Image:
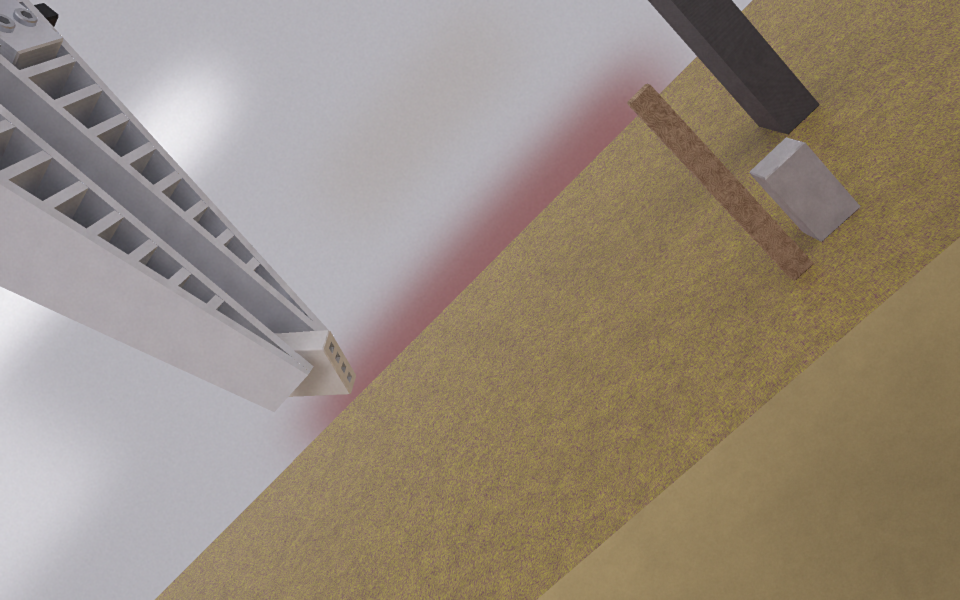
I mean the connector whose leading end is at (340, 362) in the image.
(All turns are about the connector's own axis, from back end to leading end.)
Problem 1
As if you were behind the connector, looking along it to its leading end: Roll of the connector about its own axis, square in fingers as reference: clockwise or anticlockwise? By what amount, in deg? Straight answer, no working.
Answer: 18° clockwise
